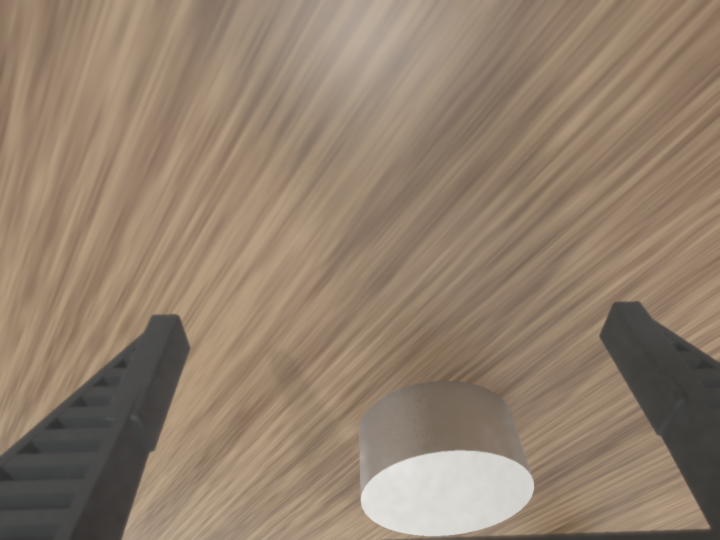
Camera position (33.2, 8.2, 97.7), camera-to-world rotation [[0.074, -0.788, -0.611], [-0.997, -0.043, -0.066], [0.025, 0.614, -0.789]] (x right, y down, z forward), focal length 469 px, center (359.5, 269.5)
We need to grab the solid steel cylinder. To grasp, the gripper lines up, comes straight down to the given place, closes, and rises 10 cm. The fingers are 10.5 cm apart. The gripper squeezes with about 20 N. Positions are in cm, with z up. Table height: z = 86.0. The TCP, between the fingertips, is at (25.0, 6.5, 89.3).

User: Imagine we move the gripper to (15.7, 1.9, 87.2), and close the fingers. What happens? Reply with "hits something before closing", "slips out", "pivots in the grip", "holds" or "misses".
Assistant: holds
